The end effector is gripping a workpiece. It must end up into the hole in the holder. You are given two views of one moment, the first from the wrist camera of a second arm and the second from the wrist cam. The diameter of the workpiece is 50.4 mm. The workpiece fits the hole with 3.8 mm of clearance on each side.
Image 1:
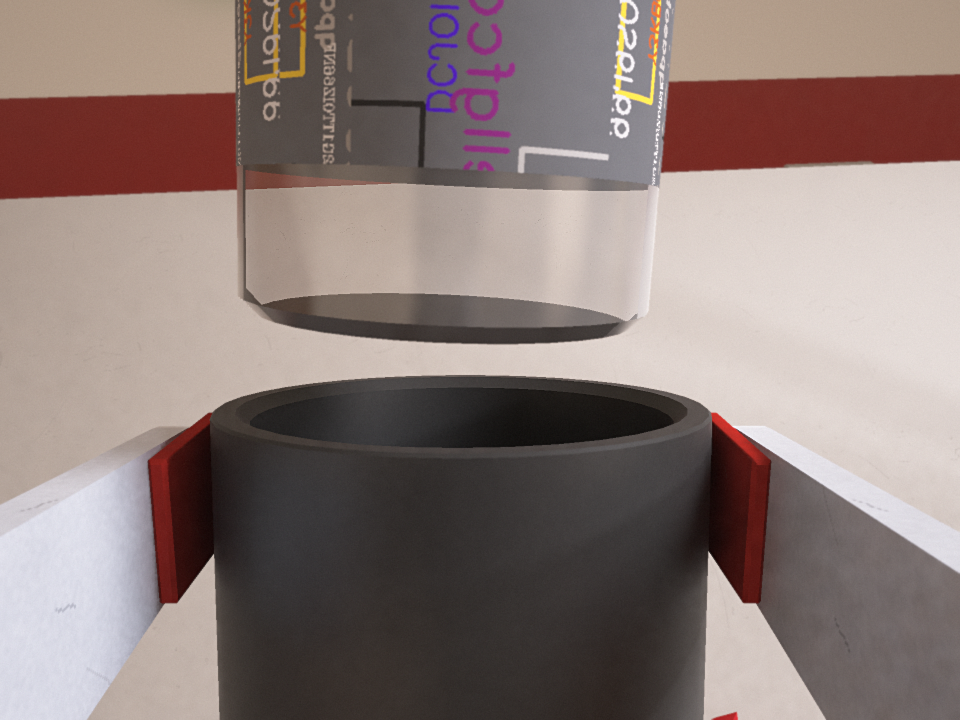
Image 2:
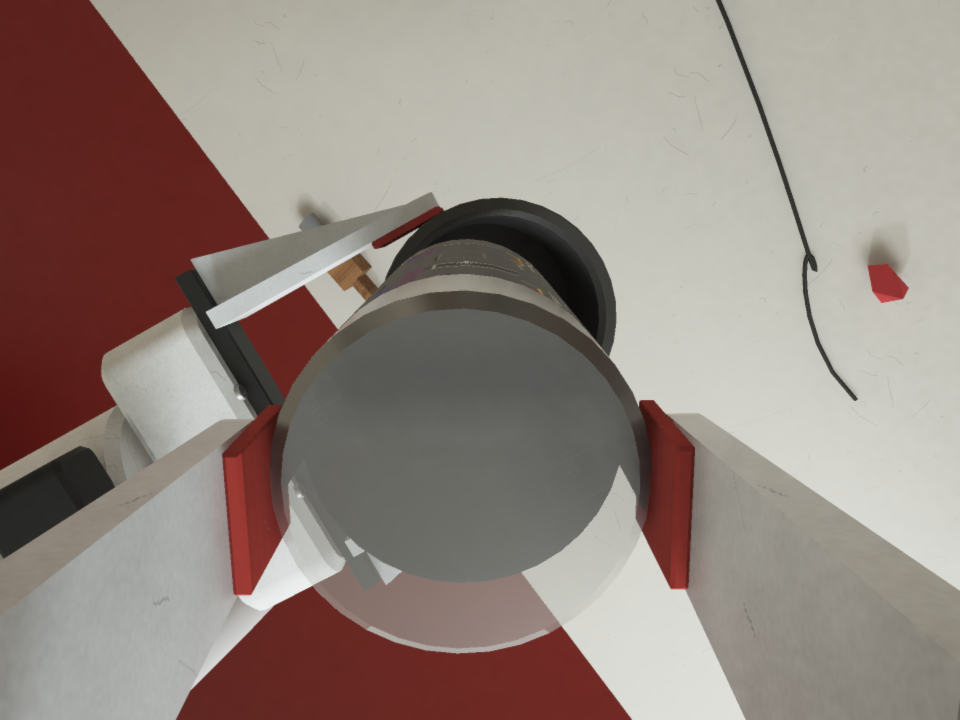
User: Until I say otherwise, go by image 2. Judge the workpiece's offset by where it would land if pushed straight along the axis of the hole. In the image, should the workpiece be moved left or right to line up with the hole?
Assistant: Right
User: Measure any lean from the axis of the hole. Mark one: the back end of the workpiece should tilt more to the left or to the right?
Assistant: right
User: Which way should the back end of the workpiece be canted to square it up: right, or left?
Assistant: It should be canted right.
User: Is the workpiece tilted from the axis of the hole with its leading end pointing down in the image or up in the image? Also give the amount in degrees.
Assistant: up, 5°
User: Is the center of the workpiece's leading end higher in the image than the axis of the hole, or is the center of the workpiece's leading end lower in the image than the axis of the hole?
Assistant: lower
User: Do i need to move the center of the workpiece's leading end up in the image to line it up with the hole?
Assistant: yes
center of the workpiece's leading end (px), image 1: (444, 313)
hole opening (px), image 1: (462, 402)
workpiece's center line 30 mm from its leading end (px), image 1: (454, 65)
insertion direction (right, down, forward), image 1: [0.00, 1.00, 0.10]
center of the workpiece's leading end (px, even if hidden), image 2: (466, 334)
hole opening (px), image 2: (498, 319)
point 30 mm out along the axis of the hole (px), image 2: (509, 328)
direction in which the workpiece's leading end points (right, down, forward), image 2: [-0.01, -0.21, 0.98]
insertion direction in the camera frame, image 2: [-0.06, -0.13, 0.99]
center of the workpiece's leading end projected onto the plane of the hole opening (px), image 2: (464, 329)
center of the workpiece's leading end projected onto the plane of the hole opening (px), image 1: (445, 414)
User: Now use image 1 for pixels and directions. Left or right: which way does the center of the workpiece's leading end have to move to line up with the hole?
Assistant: right
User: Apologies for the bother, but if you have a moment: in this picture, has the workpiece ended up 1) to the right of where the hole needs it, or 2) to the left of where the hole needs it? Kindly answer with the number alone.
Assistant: 2
